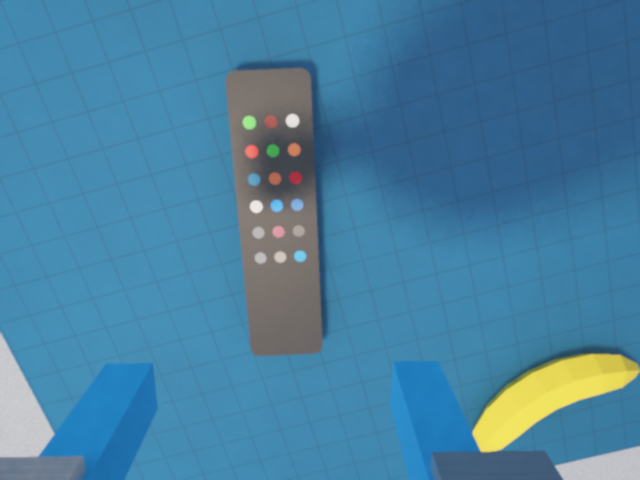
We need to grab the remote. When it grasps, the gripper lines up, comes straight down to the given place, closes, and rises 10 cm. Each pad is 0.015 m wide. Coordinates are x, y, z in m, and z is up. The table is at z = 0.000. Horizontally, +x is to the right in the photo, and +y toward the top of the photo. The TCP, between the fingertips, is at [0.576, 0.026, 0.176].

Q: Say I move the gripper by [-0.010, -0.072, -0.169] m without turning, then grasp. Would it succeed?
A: Yes
